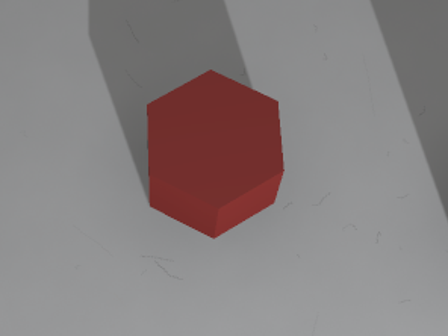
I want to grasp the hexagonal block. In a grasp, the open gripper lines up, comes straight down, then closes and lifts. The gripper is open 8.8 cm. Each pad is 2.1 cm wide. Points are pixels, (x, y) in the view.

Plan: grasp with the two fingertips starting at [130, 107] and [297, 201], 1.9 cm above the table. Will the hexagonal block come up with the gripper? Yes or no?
Yes
